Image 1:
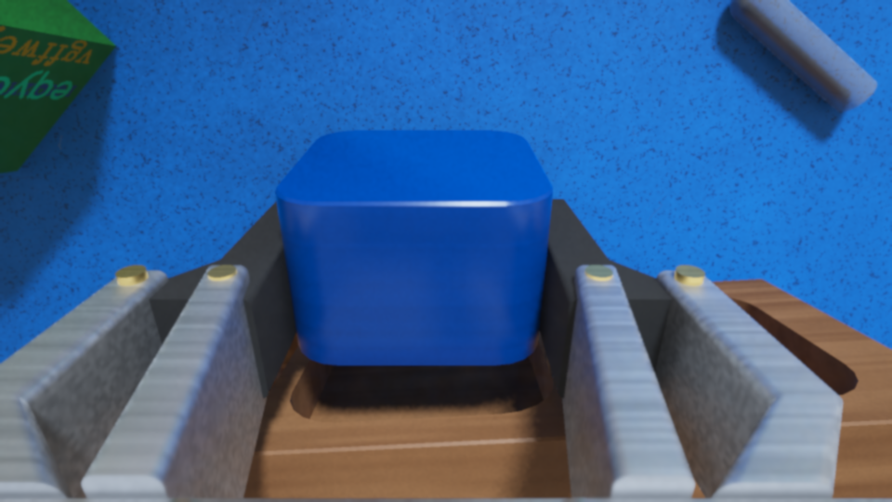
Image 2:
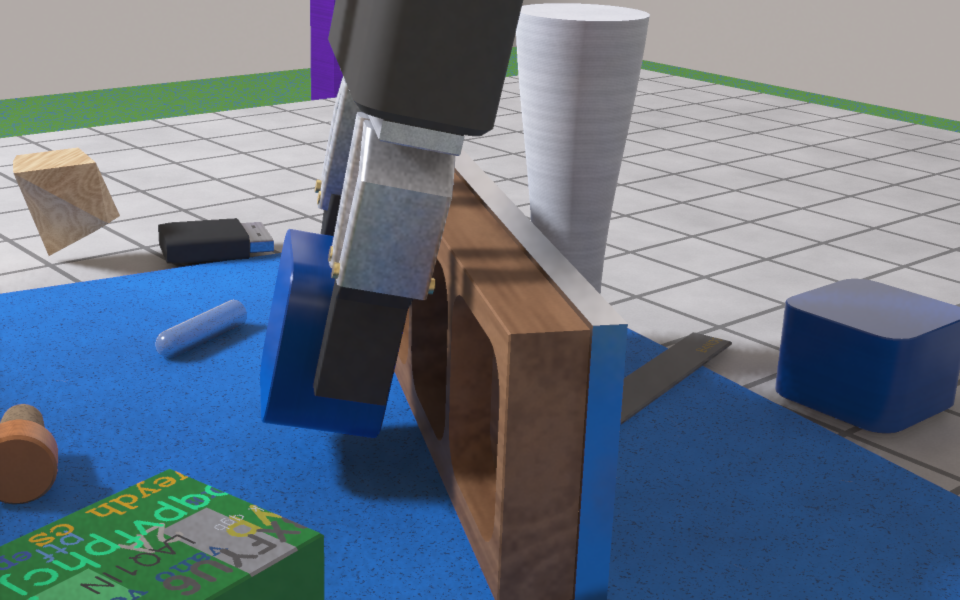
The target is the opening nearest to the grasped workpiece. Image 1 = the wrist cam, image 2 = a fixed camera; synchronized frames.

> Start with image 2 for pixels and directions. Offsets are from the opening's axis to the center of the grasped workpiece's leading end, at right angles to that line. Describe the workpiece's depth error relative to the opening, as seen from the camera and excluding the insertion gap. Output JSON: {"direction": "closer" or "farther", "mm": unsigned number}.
{"direction": "farther", "mm": 0.7}
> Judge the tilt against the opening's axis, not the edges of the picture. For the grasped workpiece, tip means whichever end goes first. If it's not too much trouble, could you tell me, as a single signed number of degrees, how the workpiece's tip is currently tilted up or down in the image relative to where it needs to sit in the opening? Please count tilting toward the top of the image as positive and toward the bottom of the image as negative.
-12°
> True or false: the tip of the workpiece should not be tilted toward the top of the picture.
False
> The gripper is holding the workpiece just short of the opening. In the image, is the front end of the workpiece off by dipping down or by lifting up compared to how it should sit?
down
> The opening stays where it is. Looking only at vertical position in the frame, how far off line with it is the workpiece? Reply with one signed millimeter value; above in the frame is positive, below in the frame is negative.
-1.4 mm
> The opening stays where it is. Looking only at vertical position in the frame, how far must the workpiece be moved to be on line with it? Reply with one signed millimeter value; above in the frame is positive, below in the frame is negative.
+1.4 mm
